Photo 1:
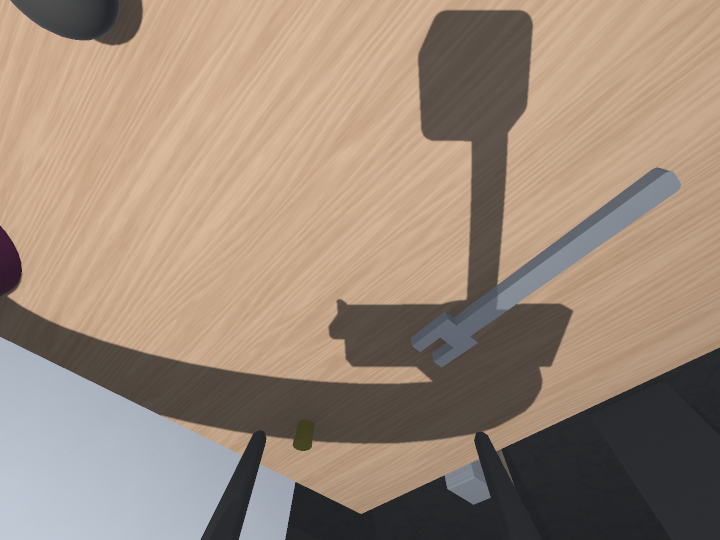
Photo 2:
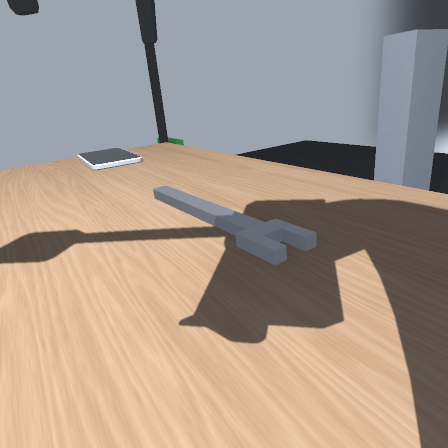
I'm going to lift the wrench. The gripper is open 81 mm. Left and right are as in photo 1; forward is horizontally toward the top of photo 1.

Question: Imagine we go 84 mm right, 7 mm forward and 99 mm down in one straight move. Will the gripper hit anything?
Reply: No.
